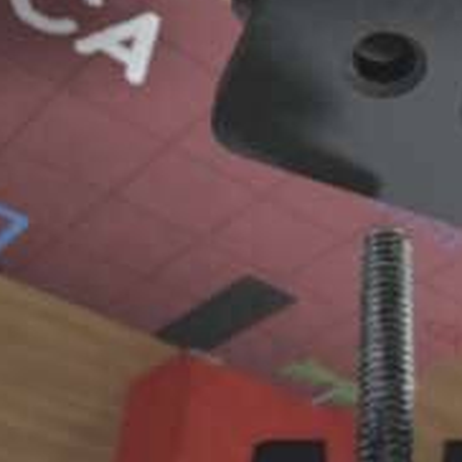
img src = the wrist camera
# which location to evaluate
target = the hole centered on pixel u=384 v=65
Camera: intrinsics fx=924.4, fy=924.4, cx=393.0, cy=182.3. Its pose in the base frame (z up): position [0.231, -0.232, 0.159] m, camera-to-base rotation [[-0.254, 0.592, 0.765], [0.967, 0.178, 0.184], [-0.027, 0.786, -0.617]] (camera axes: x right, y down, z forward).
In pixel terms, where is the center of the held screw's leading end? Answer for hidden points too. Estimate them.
(386,240)

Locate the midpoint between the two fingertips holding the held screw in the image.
(384,450)

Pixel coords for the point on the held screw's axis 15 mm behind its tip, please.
(385,349)

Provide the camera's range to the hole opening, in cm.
9.9 cm

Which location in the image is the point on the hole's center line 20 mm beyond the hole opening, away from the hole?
(390,200)

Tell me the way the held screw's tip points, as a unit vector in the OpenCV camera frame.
[0.00, -0.73, 0.68]

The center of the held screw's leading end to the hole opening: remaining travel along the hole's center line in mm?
6 mm

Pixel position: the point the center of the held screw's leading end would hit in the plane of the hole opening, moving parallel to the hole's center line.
(384,202)

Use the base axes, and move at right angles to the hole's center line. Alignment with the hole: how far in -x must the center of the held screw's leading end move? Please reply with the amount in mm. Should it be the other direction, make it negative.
20

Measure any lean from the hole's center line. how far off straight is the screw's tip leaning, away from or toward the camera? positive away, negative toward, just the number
-2°

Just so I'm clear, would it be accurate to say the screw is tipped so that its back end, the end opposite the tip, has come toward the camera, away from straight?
No

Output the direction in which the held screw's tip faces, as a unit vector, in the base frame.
[0.09, -0.01, -1.00]

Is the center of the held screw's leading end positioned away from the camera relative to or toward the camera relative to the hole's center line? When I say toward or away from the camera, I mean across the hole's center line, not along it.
Away

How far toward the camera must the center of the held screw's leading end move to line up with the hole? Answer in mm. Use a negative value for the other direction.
21

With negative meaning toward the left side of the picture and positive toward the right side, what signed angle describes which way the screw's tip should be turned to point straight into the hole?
-2°

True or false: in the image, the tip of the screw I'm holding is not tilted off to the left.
True

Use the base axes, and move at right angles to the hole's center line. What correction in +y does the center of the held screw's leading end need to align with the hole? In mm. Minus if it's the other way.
-5
